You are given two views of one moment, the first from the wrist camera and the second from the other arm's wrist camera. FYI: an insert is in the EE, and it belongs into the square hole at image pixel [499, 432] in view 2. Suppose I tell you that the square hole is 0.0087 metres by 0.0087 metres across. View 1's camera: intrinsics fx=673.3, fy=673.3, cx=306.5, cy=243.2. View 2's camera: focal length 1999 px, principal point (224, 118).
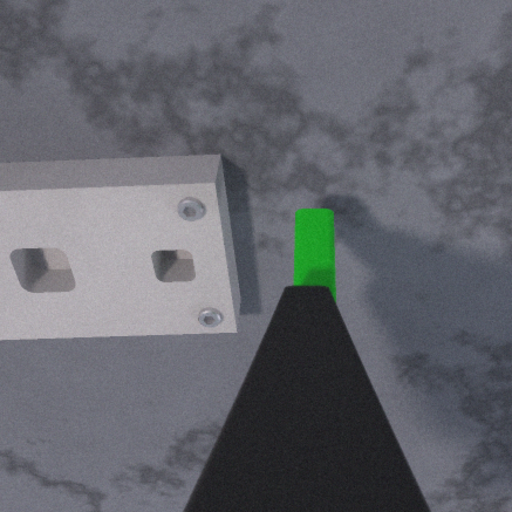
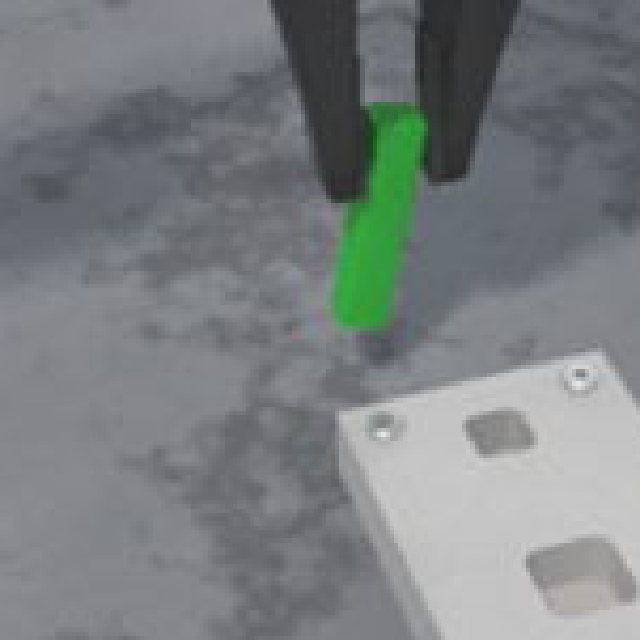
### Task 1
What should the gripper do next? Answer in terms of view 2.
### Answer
Tilt the insert's back end 11° left and 3° toward the camera, pivoting on its leading end. Turn it 3° counterclockwise, as seen from its back end. Shift the insert 20 mm right and 25 mm toward the camera. Then slide it straight in.

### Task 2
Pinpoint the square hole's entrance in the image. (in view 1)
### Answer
(173, 266)

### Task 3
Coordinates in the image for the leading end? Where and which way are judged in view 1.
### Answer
(314, 222)

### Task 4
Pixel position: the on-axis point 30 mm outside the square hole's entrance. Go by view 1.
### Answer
(146, 372)

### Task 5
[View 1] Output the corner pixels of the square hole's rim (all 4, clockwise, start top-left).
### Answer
(149, 250), (191, 249), (197, 281), (157, 282)

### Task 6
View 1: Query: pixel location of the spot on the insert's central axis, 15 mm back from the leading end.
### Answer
(314, 280)

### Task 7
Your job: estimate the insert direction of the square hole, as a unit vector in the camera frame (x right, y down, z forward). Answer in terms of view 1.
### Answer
[0.00, -0.60, 0.80]

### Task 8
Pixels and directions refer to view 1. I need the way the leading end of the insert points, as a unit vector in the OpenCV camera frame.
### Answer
[0.01, -0.74, 0.67]

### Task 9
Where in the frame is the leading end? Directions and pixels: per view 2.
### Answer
(357, 312)

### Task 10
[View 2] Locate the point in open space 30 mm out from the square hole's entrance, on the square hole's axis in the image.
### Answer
(501, 262)

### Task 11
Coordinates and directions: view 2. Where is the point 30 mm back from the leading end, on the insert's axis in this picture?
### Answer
(390, 145)

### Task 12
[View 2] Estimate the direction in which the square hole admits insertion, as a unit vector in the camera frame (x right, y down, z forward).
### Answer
[0.07, 0.83, 0.56]

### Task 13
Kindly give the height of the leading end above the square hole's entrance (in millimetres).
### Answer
1 mm

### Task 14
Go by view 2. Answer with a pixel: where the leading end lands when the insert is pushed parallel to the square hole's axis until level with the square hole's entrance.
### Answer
(358, 317)

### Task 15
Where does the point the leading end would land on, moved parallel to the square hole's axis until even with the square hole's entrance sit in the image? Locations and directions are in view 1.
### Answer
(314, 219)

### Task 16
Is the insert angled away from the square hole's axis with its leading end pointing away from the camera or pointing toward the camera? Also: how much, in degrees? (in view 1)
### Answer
Toward, 11°

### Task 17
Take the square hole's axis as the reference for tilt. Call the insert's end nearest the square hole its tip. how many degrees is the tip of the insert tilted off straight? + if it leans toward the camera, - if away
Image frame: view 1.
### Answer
+11°

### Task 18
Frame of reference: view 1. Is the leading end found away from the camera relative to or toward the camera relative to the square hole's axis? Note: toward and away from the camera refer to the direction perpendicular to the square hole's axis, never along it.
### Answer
Toward

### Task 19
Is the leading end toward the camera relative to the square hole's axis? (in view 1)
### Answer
Yes
